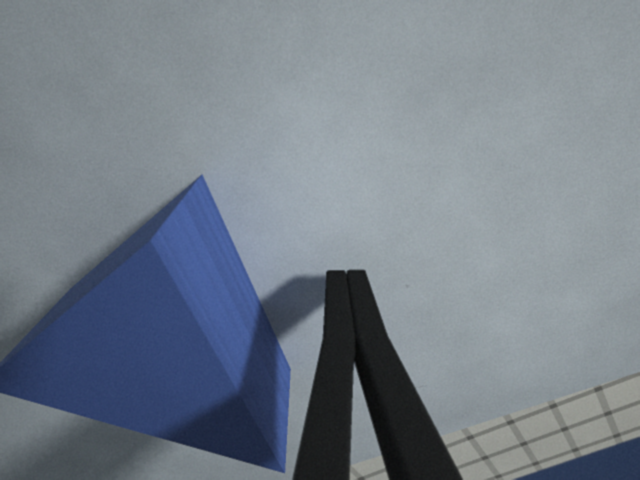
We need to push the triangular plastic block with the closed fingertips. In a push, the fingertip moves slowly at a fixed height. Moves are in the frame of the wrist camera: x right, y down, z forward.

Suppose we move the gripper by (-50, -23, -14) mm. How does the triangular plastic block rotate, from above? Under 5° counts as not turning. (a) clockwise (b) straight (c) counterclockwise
c

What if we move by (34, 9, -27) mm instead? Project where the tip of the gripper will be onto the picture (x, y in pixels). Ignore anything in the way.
(492, 335)

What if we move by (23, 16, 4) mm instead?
(414, 331)
